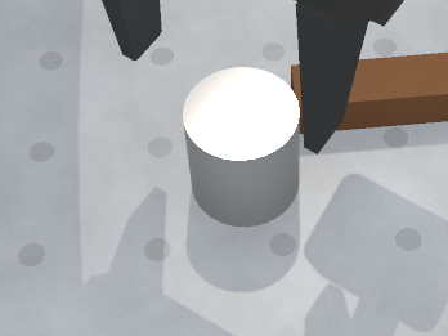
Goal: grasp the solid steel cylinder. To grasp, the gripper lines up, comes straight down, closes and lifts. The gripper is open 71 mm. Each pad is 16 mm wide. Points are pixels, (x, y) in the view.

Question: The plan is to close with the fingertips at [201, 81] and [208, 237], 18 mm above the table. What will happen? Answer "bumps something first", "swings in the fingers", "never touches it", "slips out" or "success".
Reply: success
